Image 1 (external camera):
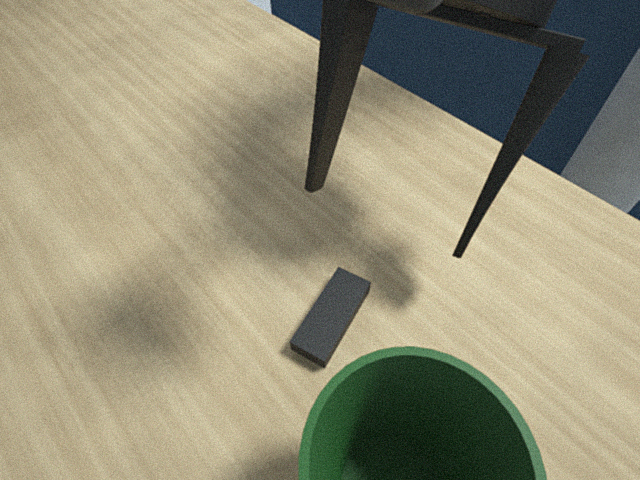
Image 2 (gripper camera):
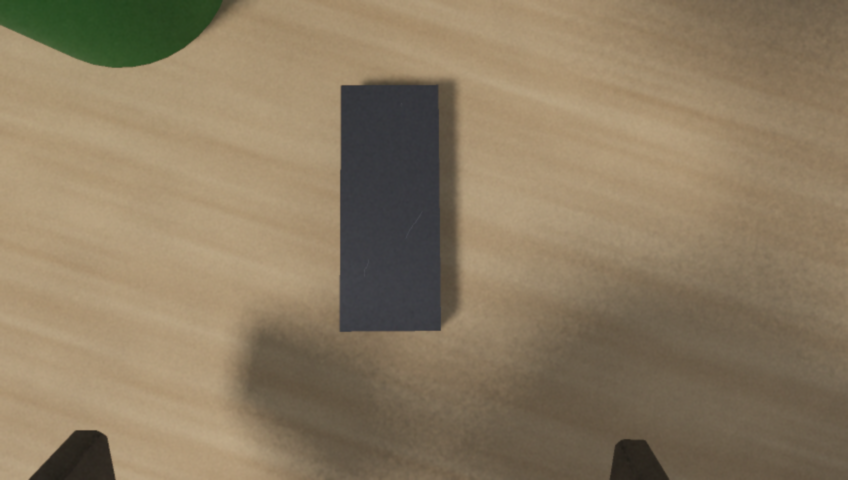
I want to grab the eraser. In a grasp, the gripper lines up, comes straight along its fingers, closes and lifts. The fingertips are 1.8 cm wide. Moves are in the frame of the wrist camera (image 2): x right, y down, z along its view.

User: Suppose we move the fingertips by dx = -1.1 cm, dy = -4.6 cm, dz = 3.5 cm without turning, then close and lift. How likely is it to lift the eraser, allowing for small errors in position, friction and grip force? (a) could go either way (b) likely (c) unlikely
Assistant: a

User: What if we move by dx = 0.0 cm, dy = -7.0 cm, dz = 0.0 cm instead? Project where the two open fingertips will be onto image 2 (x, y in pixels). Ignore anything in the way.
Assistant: (113, 86) and (610, 95)

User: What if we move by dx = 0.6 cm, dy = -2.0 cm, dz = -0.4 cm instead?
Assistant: (139, 362) and (652, 371)

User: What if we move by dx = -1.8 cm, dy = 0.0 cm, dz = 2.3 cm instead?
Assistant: (74, 432) and (499, 439)
